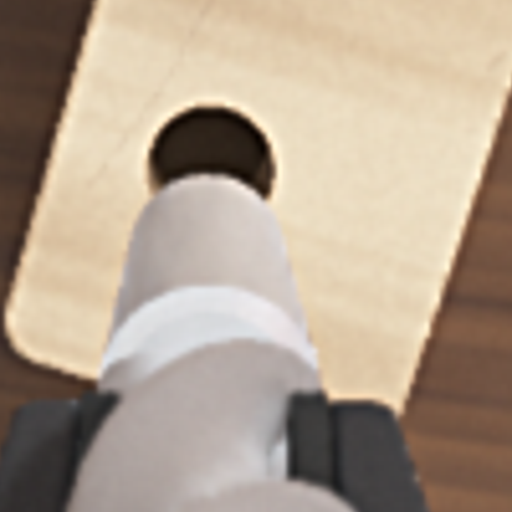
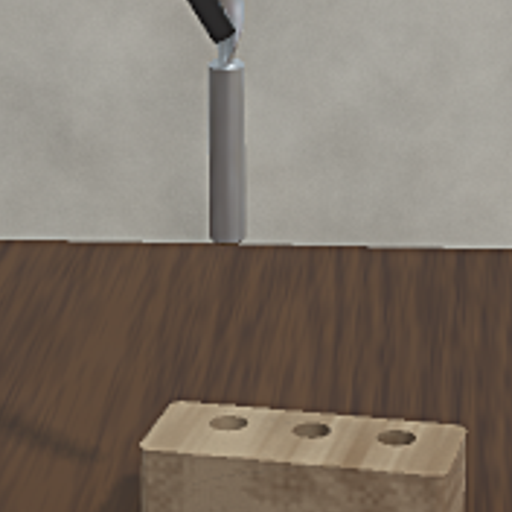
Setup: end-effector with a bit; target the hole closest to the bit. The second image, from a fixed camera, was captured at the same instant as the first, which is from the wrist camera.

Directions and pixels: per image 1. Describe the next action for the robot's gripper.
It's lined up and straight, so guide it straight in.
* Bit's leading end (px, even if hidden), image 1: [206, 252]
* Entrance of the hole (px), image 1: [210, 170]
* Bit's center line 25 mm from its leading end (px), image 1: [208, 327]
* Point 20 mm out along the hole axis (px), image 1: [211, 203]
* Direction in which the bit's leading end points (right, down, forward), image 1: [0.00, -0.25, 0.97]
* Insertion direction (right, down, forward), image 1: [0.00, -0.26, 0.97]
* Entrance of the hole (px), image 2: [228, 423]
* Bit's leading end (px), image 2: [227, 240]
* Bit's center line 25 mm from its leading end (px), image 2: [226, 134]
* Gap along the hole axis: 44.8 mm
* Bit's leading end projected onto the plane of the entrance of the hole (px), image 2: [229, 422]
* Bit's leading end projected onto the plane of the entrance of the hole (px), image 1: [205, 165]
